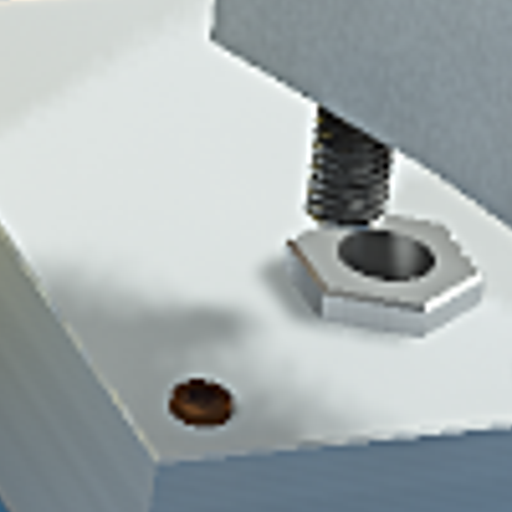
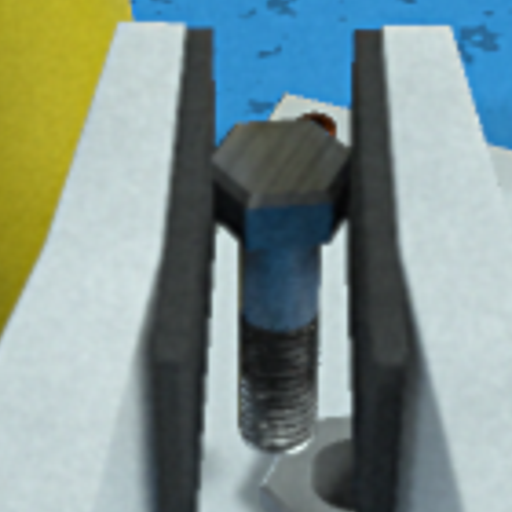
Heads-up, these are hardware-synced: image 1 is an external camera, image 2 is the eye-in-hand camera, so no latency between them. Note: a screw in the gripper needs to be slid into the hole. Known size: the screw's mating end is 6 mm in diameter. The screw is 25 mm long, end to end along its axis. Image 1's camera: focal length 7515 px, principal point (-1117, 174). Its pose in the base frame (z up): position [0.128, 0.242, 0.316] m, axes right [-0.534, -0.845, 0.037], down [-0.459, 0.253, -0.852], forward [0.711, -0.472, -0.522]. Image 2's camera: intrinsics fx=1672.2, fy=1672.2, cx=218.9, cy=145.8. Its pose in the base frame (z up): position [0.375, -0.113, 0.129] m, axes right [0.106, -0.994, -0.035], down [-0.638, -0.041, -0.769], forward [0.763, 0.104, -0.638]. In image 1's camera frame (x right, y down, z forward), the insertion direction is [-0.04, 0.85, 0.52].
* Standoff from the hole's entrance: 6 mm
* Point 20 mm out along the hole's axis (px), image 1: (425, 21)
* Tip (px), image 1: (345, 214)
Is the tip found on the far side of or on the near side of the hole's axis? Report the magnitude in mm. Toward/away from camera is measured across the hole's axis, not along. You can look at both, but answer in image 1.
5 mm to the near side
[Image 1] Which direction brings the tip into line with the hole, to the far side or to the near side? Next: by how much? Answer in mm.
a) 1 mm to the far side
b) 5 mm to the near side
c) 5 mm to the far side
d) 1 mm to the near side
c
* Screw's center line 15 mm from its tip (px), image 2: (279, 276)
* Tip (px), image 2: (277, 429)
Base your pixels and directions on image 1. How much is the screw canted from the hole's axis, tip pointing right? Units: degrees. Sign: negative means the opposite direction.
2
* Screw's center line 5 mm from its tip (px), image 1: (352, 153)
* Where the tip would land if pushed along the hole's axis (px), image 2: (278, 479)
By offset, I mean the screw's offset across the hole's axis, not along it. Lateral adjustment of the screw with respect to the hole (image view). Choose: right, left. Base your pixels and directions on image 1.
Right
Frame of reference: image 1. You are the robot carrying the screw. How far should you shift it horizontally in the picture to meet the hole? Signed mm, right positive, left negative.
+3 mm
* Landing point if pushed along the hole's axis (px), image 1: (334, 281)
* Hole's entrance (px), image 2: (354, 474)
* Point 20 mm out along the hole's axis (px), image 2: (359, 289)
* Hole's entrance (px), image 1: (385, 255)
